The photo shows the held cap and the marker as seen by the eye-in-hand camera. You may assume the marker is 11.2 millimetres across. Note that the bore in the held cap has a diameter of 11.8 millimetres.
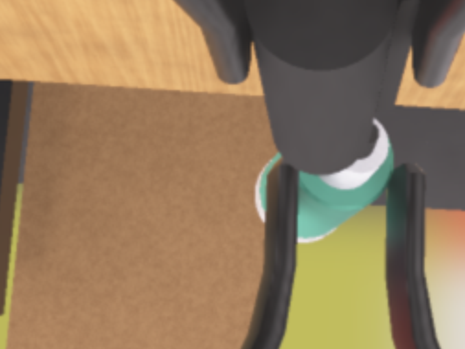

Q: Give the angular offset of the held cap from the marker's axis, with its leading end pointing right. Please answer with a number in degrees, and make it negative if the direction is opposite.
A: +14
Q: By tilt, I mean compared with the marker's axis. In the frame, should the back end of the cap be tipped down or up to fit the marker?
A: up
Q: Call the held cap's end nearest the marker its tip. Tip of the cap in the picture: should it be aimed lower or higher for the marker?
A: lower
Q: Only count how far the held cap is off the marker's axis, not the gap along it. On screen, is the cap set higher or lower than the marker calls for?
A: lower
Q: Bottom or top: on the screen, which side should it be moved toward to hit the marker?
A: top
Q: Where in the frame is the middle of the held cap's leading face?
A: (321, 126)
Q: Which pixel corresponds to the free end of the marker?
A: (369, 132)
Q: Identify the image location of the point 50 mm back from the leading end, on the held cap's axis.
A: (321, 11)
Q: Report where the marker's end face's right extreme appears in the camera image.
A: (379, 133)
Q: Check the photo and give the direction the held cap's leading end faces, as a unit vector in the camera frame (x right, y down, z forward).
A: [0.00, 0.15, 0.99]
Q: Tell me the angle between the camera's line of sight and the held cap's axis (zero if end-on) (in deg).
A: 13°
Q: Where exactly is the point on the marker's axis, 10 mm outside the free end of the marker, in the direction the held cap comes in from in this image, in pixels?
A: (388, 114)
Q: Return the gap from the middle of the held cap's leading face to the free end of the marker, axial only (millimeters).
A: 8.3 mm
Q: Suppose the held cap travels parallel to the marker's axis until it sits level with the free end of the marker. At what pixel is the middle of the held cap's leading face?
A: (308, 141)
